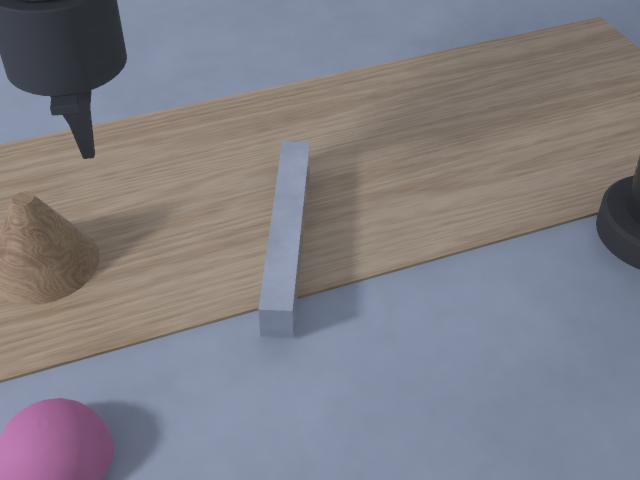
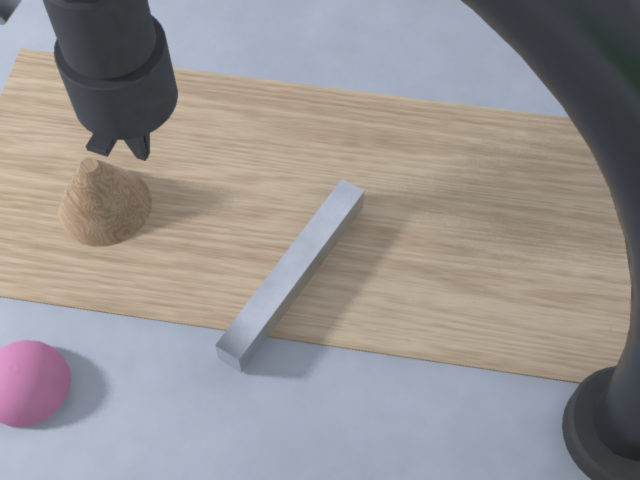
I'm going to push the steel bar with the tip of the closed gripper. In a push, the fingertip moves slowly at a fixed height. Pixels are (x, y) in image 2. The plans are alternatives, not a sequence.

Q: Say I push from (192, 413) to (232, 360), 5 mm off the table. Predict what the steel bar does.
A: It slides along with almost no turn.

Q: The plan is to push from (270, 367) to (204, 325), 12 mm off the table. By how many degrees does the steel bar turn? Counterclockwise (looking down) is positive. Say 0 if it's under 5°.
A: -25

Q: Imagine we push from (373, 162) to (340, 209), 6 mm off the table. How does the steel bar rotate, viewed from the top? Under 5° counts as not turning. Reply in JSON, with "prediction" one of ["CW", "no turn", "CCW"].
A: {"prediction": "no turn"}

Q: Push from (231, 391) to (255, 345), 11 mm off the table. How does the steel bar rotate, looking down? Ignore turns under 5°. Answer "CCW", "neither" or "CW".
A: neither

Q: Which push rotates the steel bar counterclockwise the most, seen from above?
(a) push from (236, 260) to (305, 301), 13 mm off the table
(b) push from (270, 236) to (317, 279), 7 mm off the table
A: (a)
